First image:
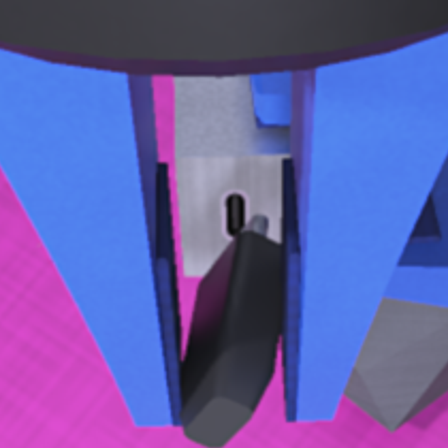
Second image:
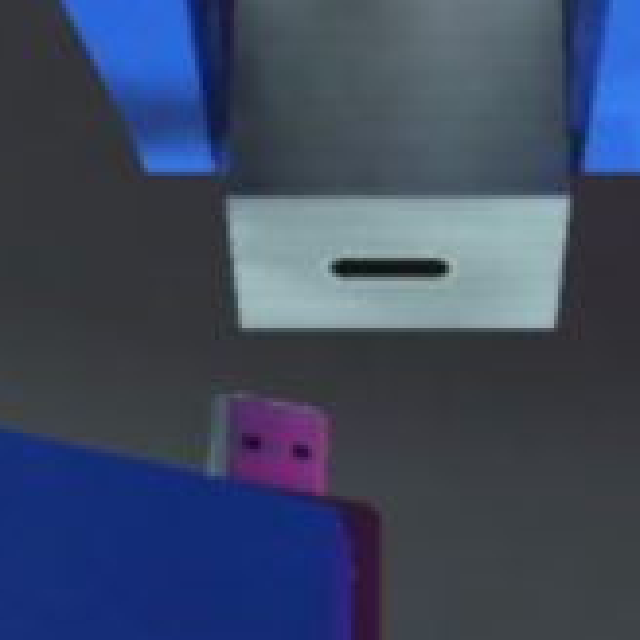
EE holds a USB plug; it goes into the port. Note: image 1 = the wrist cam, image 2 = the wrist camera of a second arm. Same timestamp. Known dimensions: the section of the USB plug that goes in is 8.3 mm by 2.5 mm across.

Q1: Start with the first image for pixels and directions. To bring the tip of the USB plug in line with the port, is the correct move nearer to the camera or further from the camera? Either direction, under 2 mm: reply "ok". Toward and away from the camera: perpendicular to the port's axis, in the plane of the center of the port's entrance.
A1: Further
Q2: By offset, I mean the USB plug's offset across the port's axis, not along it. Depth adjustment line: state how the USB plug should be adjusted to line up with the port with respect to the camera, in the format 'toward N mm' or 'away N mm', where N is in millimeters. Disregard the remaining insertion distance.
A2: away 8 mm
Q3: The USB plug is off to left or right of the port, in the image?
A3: Right
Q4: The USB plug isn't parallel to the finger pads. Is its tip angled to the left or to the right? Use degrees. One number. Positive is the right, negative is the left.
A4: 9
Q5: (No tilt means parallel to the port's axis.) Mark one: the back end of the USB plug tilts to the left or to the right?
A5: left
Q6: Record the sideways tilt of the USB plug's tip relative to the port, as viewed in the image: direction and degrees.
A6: Right, 9°
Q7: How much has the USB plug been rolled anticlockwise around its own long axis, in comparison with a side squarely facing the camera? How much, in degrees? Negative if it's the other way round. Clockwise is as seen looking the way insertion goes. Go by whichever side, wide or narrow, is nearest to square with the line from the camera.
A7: -22
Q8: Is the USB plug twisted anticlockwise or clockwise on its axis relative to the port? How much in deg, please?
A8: Clockwise, 30°
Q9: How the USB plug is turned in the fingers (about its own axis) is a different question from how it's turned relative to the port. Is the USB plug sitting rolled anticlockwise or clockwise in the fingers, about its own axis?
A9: Clockwise
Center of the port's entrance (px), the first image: [235, 215]
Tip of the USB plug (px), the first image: [250, 232]
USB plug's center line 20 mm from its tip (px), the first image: [231, 342]
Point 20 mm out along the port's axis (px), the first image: [239, 315]
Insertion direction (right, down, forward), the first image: [-0.04, -0.85, 0.53]
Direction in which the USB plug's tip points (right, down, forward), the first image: [0.12, -0.84, 0.53]
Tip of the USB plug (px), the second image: [268, 406]
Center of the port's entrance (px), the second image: [389, 267]
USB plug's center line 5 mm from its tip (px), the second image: [267, 476]
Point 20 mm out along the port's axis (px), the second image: [389, 520]
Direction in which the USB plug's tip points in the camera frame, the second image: [0.00, -0.93, 0.37]
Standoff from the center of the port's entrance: 1.2 cm
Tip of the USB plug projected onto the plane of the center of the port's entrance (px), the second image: [273, 253]
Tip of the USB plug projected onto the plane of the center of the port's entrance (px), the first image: [247, 171]
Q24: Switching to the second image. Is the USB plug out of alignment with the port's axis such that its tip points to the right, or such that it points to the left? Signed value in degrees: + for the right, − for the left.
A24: 0
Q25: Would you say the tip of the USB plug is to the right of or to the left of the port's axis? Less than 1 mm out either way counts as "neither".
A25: Left
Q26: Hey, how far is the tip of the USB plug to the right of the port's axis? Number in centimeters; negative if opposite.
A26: -0.8
